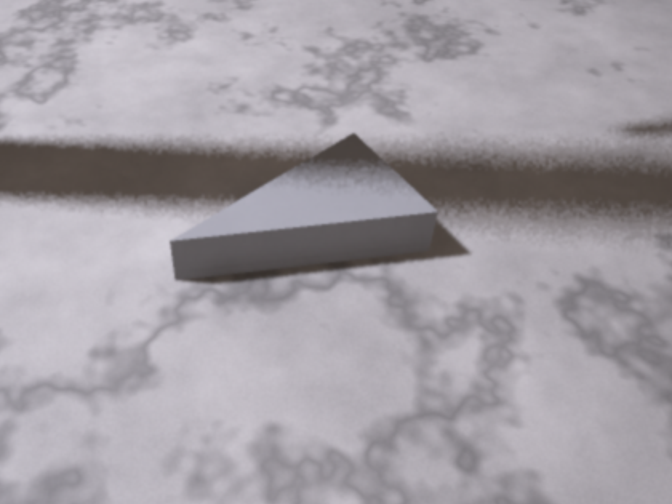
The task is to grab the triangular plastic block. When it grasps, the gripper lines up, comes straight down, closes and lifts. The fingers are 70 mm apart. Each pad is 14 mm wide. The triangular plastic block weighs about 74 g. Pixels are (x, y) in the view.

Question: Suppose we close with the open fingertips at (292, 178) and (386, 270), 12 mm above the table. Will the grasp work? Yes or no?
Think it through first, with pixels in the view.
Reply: Way in: clear.
The fingers overlap it by 12 mm from their tips.
Width at the pads: 48 mm
Once gripped, the pads press on it about 15° from head-on.
Weight: about 74 g
Center of mass: (323, 210), 1 mm horizontally from the middle of where it's gripped
The pads can hold that.
Answer: Yes
